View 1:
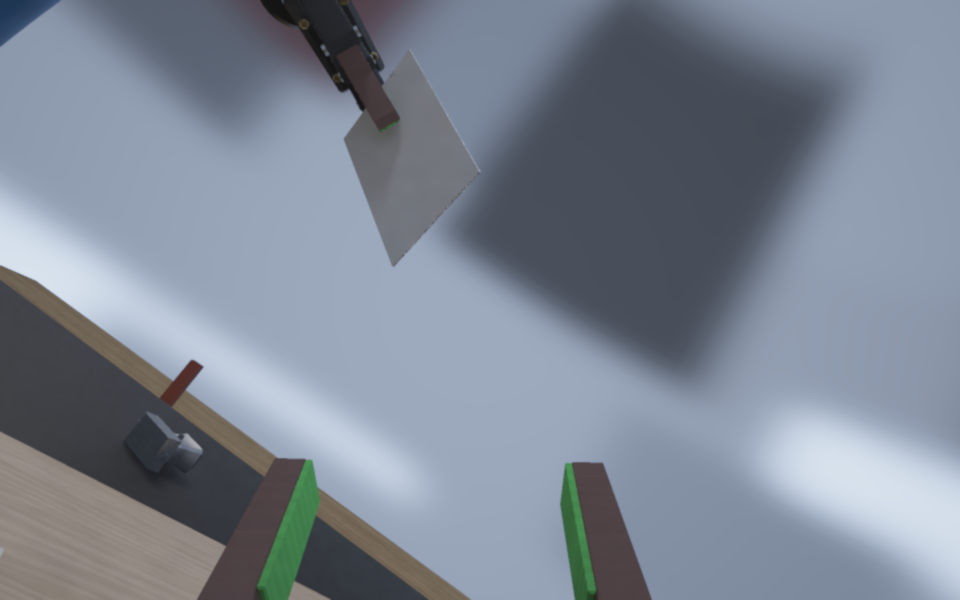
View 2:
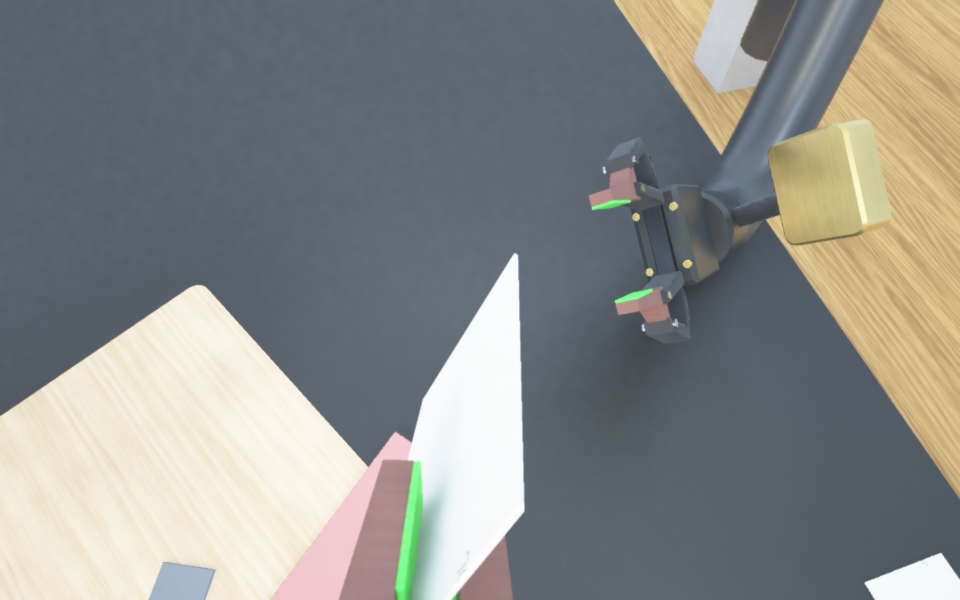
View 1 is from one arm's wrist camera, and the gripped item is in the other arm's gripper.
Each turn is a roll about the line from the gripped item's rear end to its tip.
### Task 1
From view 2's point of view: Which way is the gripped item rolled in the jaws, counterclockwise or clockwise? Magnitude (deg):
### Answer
Clockwise, 28°

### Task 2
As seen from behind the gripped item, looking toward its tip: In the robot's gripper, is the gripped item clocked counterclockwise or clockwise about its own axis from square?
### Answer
Clockwise

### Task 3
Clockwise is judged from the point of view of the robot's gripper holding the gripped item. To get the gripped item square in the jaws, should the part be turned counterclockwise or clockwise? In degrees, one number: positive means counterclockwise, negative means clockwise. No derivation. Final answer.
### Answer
28

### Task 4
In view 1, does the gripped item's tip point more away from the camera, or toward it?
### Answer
Toward
